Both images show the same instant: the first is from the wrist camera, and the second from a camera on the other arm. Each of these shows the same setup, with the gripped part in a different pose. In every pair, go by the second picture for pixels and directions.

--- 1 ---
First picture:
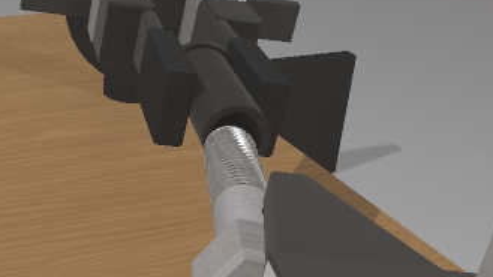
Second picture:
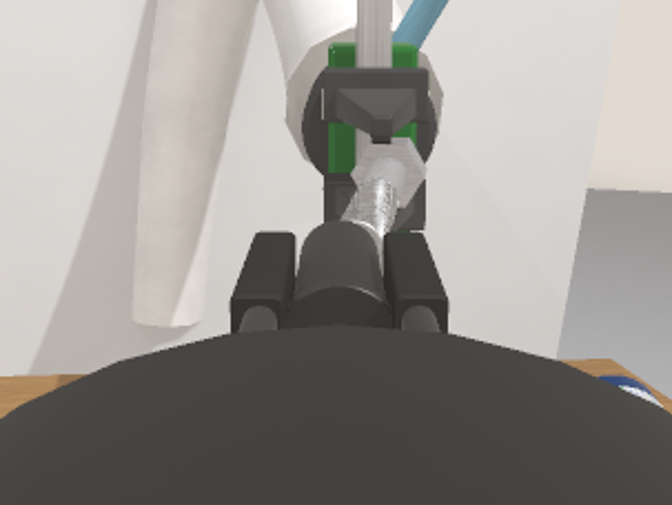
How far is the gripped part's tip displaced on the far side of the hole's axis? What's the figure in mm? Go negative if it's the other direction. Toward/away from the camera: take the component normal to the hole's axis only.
-0.1
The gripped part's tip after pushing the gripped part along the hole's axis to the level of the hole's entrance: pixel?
[357, 256]

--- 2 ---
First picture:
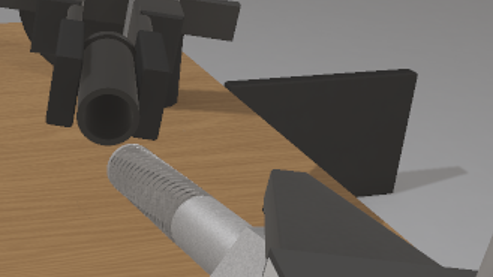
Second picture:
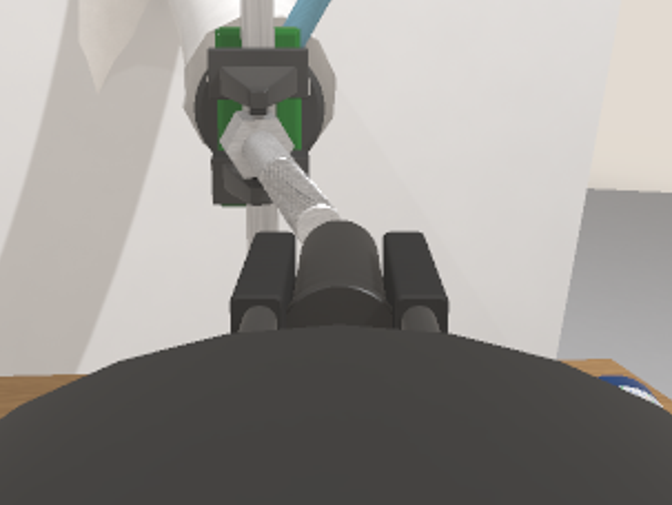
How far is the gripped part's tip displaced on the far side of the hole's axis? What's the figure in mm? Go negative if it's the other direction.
0.7
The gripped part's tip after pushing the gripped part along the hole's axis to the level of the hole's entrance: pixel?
[316, 260]

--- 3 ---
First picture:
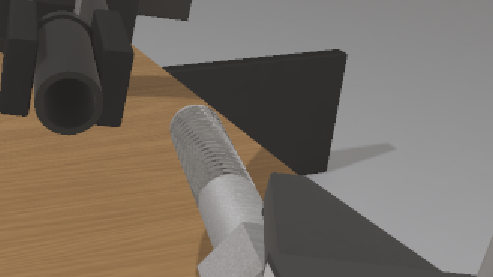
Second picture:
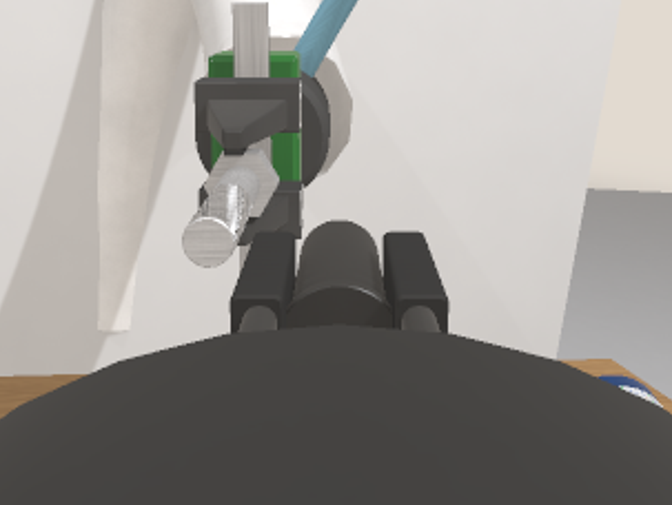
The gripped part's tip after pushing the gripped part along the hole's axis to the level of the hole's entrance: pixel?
[202, 252]

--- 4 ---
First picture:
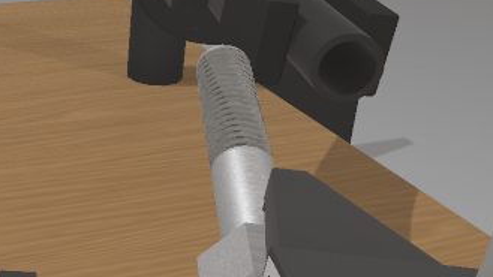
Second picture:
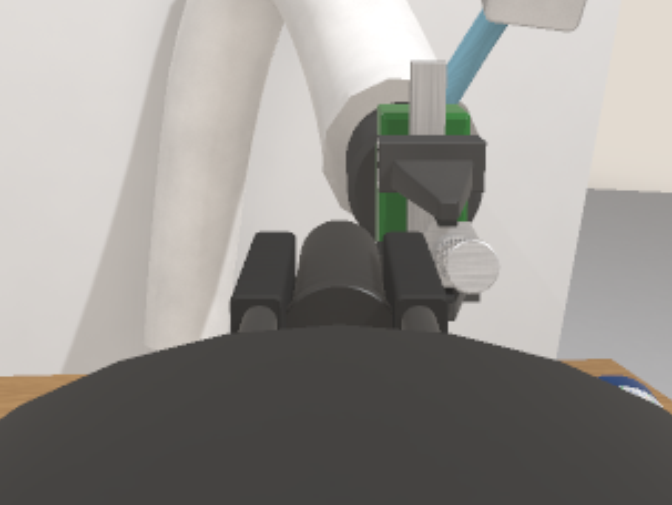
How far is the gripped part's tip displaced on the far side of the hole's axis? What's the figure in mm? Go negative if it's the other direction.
9.9
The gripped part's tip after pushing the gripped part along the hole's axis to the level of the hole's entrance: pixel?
[473, 269]

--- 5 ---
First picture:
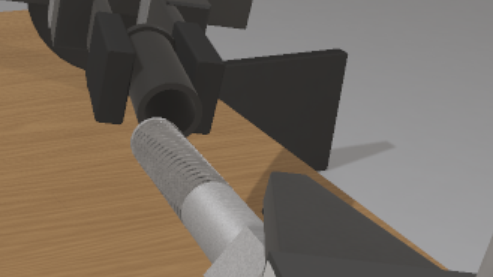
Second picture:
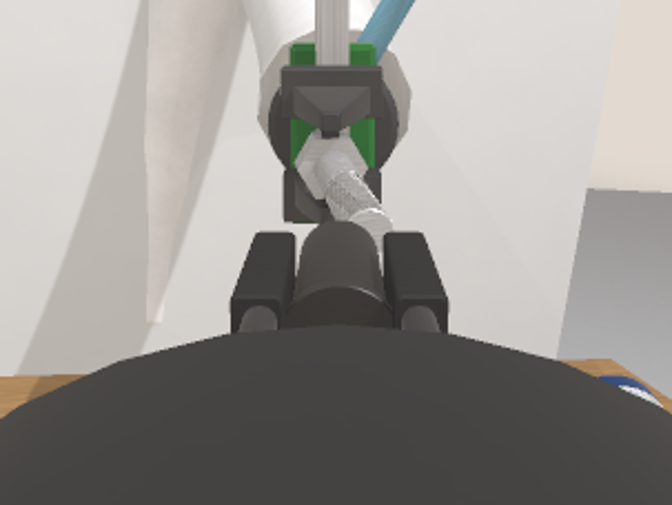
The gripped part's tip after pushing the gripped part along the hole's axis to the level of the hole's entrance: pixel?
[372, 256]
